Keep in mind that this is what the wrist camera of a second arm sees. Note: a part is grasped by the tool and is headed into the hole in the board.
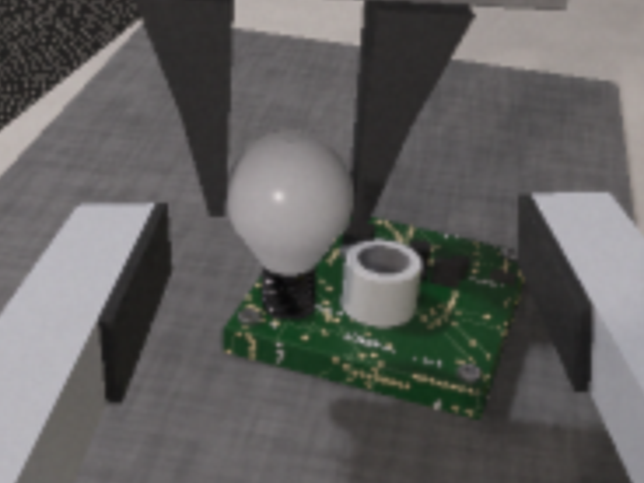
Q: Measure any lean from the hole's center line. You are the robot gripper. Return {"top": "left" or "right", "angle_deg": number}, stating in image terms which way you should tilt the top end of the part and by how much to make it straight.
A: {"top": "right", "angle_deg": 3}
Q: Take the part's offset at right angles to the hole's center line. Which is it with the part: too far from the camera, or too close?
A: Too close to the camera, 30.8 mm.
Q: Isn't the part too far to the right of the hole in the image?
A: No
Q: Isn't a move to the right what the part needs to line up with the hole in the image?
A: Yes
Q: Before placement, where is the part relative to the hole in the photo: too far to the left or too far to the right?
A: It's too far to the left.
